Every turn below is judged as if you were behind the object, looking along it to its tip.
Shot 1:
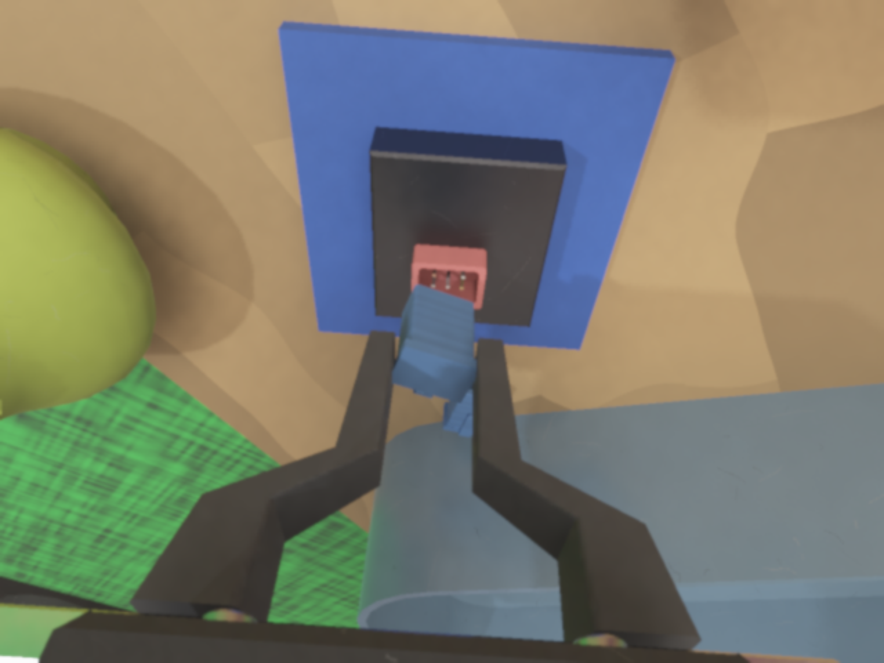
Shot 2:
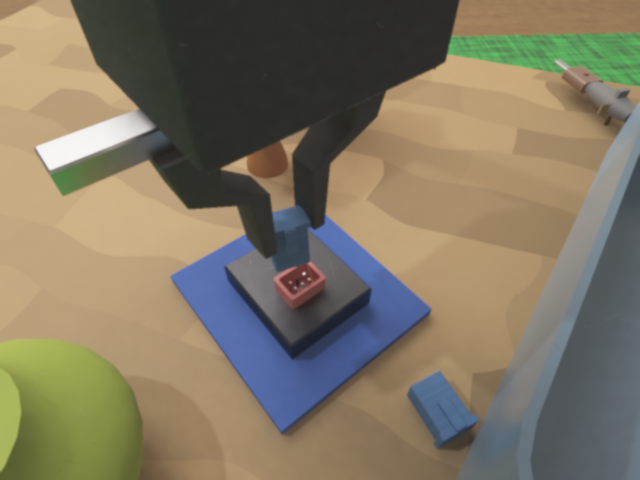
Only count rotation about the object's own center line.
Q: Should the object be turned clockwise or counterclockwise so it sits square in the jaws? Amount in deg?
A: Counterclockwise, 18°
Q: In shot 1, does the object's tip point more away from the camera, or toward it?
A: Away
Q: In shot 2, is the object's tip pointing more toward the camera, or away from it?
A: Away
